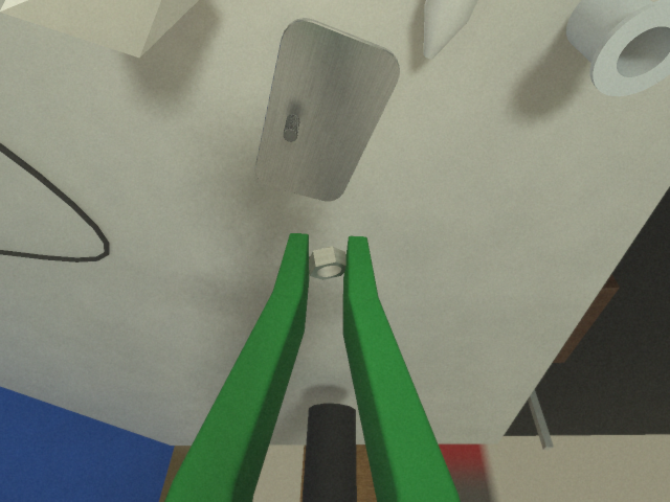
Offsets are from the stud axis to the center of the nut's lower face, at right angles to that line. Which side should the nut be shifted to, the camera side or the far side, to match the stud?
The far side, 4.5 mm.
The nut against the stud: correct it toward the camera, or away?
away
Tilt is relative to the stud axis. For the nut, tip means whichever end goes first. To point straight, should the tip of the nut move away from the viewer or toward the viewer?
away
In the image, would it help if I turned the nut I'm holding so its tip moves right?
Yes
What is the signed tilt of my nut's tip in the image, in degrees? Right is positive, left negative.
-13.4°
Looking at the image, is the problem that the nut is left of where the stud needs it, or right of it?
It's right of it.
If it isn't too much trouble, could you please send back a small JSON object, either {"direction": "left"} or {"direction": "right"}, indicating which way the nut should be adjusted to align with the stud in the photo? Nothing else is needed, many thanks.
{"direction": "left"}
